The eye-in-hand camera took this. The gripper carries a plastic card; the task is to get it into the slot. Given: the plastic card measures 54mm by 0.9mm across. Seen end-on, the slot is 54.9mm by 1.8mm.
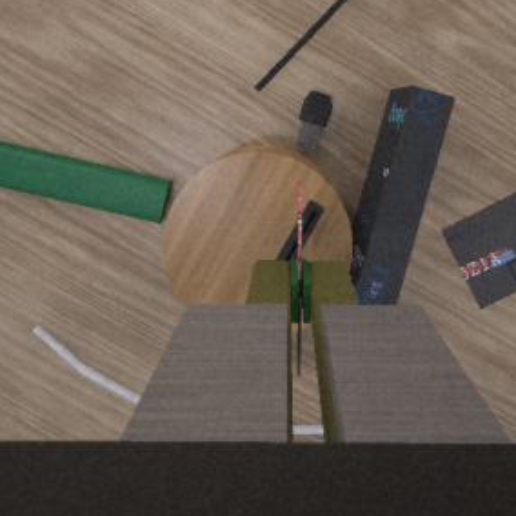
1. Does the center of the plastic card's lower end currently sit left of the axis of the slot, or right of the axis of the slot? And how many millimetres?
6.2 mm right
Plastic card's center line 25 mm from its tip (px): (300, 274)

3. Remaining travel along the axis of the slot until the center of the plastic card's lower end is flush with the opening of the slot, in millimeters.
Hard to tell at this size: about 0 to 26 mm. A closer look would settle it.

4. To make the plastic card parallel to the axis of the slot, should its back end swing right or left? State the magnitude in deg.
1 degree right

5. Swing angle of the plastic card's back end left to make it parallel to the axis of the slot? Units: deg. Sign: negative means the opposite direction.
-1
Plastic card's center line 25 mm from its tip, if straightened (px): (302, 296)
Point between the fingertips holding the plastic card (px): (299, 276)

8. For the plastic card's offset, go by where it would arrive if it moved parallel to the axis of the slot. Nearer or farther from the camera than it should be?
farther

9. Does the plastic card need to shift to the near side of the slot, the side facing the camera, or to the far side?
near
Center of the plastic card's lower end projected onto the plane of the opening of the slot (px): (299, 262)
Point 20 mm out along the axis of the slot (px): (287, 273)
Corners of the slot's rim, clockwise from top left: (312, 212), (315, 213), (262, 307), (258, 305)

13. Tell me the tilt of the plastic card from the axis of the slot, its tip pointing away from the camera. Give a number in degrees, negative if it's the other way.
+20
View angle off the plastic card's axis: 1 degree

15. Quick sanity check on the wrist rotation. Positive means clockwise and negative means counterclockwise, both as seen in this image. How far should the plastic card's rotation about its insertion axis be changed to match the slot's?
29°
